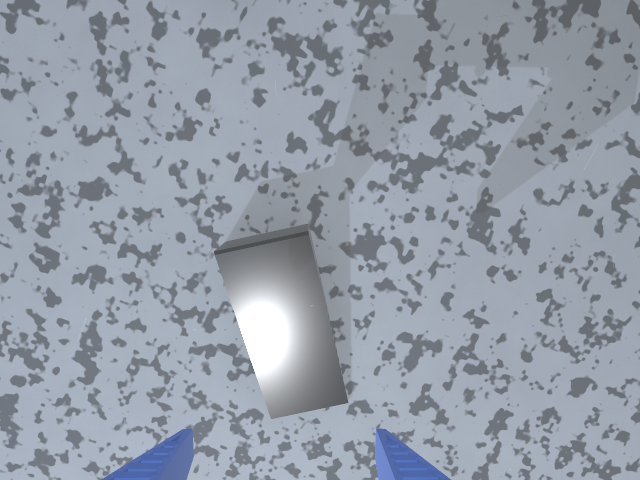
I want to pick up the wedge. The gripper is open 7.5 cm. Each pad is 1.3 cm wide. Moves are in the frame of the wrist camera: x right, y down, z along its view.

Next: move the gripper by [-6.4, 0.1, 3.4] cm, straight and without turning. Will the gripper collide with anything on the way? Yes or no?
No

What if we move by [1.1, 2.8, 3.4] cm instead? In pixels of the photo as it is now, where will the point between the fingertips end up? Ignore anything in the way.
[312, 463]

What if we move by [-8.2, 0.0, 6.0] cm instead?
[148, 388]

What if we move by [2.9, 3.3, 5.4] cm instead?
[347, 453]

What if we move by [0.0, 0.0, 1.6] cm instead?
[287, 425]
